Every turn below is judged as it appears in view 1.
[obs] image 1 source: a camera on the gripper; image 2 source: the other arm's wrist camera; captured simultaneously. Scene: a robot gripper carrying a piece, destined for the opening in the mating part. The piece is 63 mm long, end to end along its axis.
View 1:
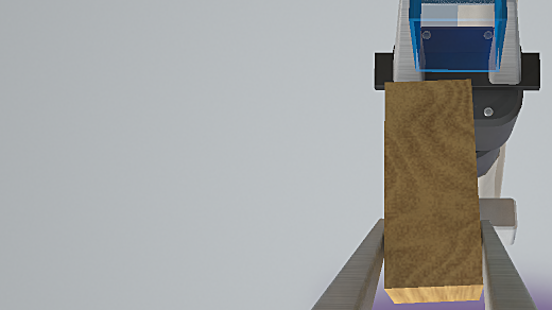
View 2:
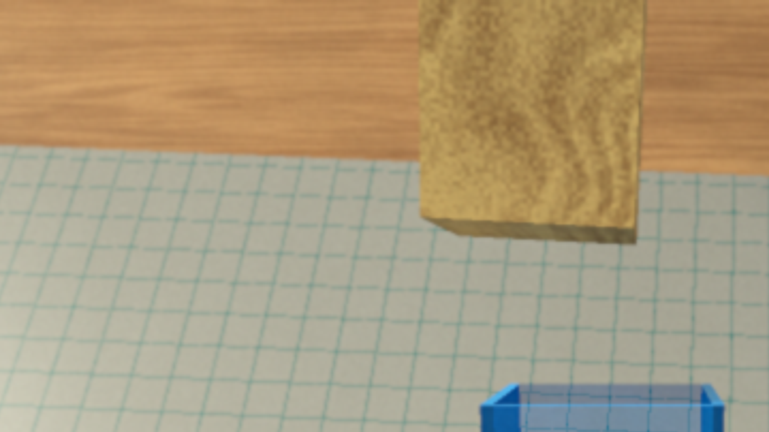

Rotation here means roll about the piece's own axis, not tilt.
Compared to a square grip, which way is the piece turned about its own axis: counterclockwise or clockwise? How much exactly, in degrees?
0 degrees
